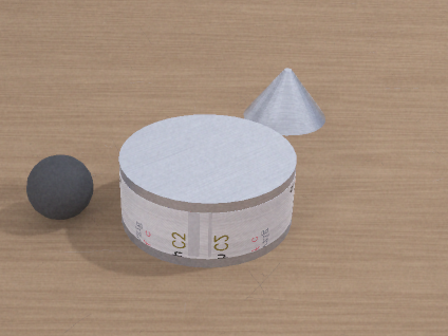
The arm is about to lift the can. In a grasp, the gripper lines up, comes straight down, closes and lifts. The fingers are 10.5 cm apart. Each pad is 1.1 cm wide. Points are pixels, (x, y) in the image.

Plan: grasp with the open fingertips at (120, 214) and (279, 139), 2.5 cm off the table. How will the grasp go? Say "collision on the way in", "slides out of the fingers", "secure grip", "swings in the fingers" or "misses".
secure grip
